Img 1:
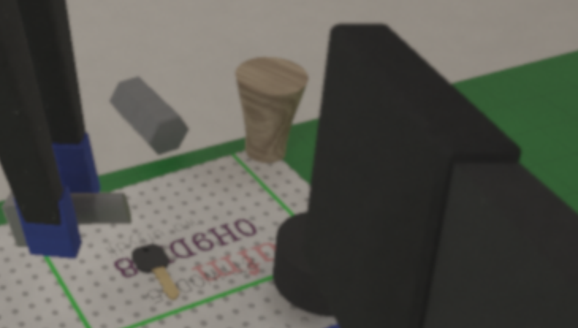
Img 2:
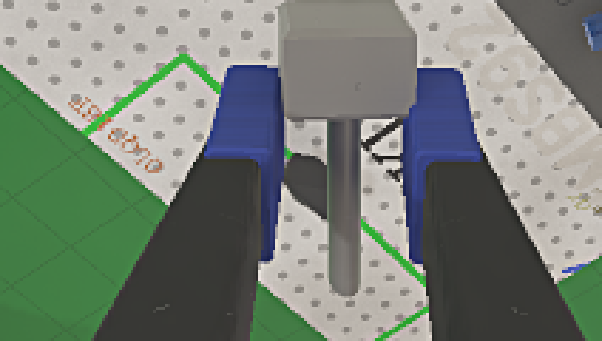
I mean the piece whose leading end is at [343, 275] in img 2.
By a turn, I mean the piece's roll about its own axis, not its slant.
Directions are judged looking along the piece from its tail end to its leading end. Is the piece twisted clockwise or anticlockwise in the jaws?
anticlockwise
